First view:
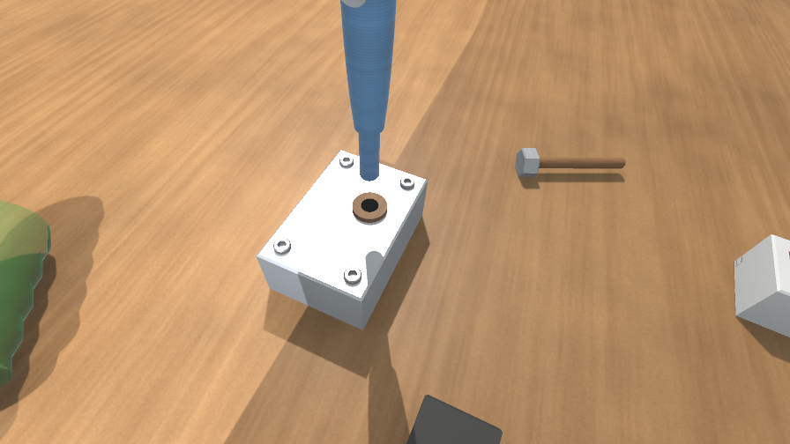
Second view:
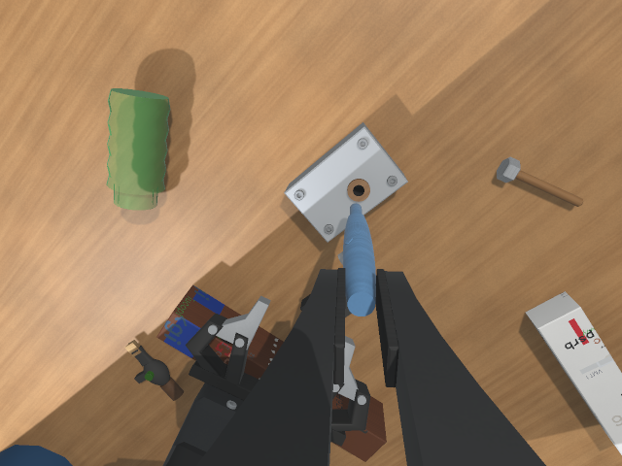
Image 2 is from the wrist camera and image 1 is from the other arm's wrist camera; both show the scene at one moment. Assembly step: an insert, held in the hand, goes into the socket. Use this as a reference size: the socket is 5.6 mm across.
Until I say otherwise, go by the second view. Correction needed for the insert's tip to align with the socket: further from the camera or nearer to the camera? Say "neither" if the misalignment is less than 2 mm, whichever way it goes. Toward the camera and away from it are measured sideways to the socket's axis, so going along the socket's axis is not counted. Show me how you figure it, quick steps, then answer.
The second view: tip at (355, 208), socket at (358, 190)
The first view: tip at (369, 174), socket at (369, 205)
Let g be the gap along the axis, d the offset away from the second view's camera, and s the offset to the right in the second view
s ≈ -2.0 mm
In the second view it looks 7.8 mm out along the axis: 0.25 g + 0.97 d + 0.02 s = 7.8
In the first view it looks 8.3 mm out along the axis: 0.65 g - 0.66 d + 0.38 s = 8.3
Solving: g = 17.6 mm, d = 3.6 mm
Final answer: Nearer
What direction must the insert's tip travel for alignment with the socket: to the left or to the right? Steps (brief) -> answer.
Tip at (355, 208), socket at (358, 190)
Gap along the axis ≈ 17.7 mm
Pushed straight in, it lands at (355, 198)
Its miss has a component of 4.2 px to the left
Scale that way ≈ 2.08 px/mm
Offset = 4.2 / 2.08 = 2.0 mm
Final answer: Right
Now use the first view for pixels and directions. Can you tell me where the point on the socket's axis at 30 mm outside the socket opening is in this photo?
(369, 128)
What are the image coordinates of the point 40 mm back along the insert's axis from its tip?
(368, 27)
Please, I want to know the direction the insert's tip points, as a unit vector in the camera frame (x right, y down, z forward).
[-0.05, 0.61, 0.79]
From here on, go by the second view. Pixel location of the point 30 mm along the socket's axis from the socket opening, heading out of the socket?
(360, 208)
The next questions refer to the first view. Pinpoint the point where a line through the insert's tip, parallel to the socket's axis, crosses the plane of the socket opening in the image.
(369, 215)
